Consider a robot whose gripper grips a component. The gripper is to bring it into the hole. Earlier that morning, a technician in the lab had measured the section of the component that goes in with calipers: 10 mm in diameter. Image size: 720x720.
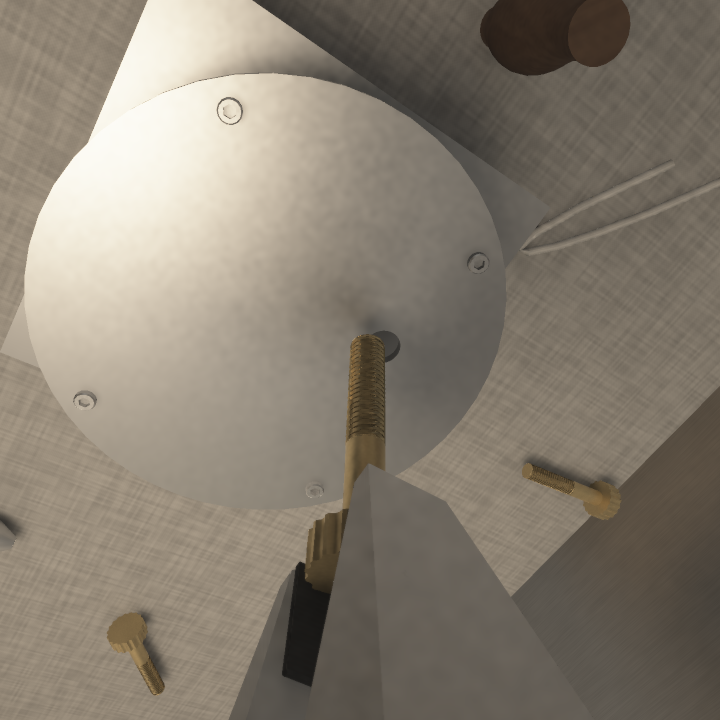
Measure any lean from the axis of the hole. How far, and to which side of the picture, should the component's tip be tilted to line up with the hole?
13.3° to the left
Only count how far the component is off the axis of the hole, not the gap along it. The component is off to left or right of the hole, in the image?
Left
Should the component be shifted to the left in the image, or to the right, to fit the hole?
It should be shifted to the right.
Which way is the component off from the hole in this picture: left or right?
left
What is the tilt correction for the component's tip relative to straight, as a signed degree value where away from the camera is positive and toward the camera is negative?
+12.9°
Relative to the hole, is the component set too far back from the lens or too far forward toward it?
Too far forward toward the lens, 8.5 mm.
